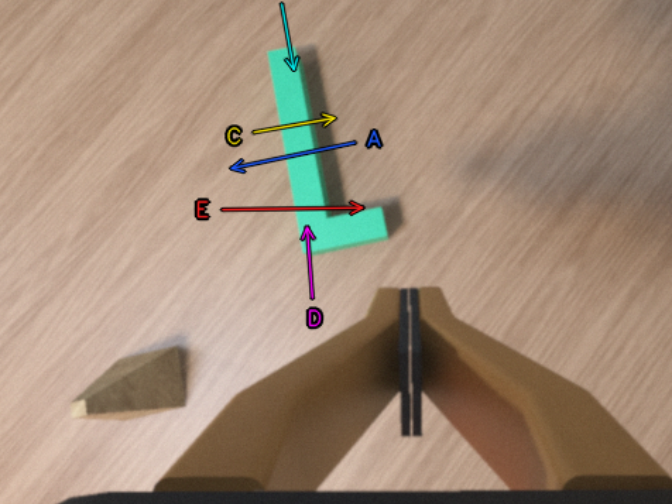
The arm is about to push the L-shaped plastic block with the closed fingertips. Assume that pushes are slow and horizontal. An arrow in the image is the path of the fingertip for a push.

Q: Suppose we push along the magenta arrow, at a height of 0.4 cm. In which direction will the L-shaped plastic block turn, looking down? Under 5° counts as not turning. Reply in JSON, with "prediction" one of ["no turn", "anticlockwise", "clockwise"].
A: {"prediction": "no turn"}
